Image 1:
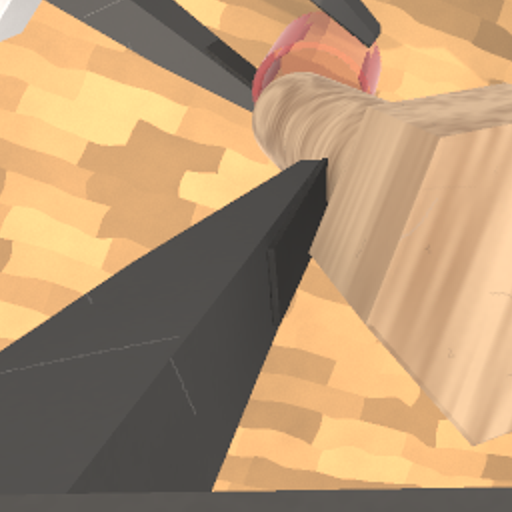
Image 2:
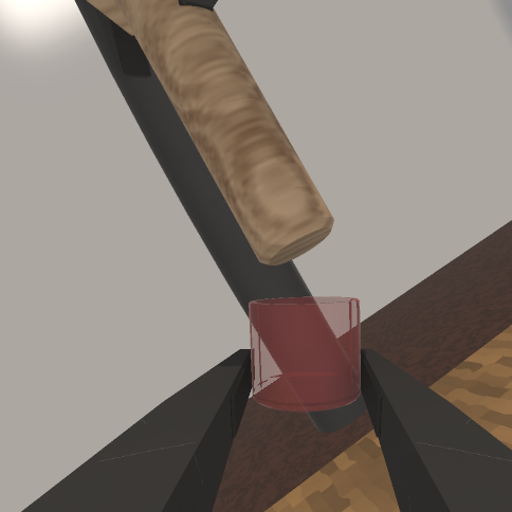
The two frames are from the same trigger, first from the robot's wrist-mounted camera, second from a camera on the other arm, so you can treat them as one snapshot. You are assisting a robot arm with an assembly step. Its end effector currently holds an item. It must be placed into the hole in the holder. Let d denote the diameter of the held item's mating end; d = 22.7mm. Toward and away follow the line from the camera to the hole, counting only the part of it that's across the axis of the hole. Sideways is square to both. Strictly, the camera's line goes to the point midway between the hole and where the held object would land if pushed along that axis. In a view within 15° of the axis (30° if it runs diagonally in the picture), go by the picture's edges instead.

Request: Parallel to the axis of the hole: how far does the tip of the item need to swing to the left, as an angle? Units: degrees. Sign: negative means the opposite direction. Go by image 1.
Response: -15
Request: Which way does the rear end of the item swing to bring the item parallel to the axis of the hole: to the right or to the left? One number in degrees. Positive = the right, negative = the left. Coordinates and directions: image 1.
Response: -15
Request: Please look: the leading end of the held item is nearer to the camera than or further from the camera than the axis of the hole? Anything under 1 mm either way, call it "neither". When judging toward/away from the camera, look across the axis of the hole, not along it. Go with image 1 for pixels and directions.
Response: neither
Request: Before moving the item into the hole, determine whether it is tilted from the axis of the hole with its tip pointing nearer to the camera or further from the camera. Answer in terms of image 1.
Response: further
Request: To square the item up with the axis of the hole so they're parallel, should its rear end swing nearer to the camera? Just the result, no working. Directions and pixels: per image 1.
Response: no
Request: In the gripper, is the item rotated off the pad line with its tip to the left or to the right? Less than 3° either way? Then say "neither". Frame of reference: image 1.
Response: left
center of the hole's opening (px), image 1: [311, 98]
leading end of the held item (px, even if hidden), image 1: [300, 119]
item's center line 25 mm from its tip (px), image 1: [327, 137]
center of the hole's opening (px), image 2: [304, 300]
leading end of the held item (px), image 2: [300, 247]
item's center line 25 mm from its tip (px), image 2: [255, 167]
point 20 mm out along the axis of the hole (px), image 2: [302, 224]
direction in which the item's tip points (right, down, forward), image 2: [0.48, 0.87, -0.07]
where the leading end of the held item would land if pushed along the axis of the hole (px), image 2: [301, 300]
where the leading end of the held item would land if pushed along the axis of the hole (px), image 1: [311, 95]
